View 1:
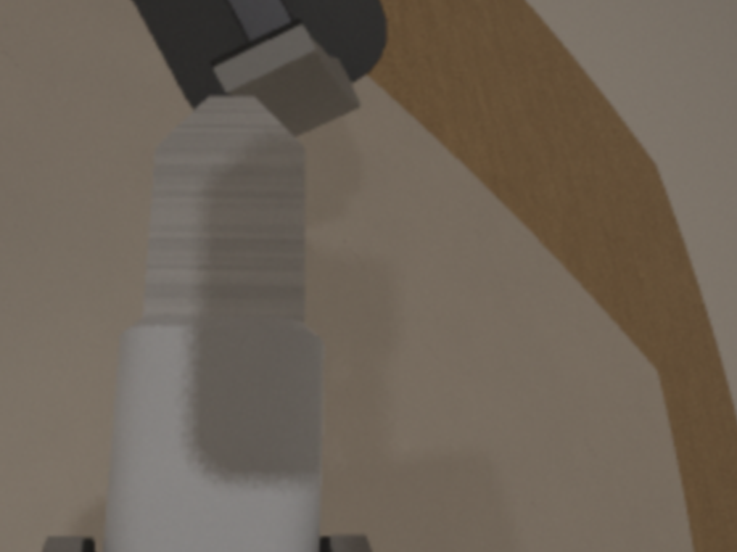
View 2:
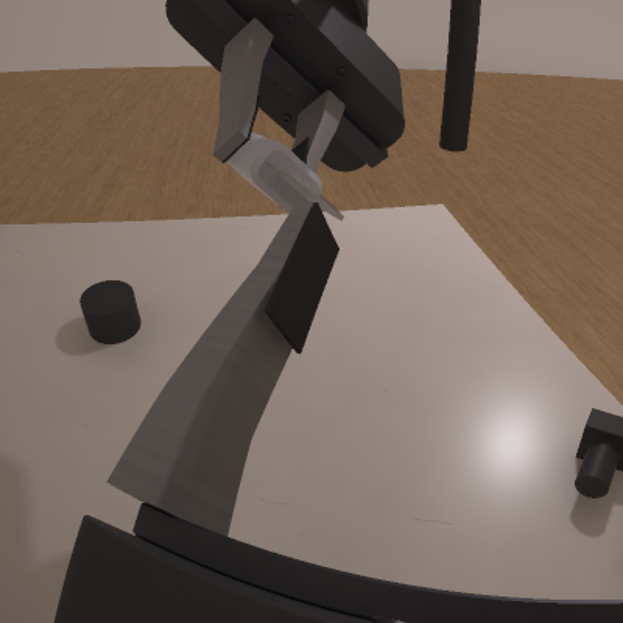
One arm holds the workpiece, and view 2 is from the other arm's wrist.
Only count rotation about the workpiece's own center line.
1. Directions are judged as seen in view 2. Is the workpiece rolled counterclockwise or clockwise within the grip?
Clockwise
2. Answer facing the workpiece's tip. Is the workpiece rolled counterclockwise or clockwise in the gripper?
Clockwise
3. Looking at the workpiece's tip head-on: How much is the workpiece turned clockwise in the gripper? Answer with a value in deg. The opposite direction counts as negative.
4.1
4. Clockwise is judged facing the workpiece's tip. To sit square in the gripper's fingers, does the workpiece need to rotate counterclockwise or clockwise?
Counterclockwise
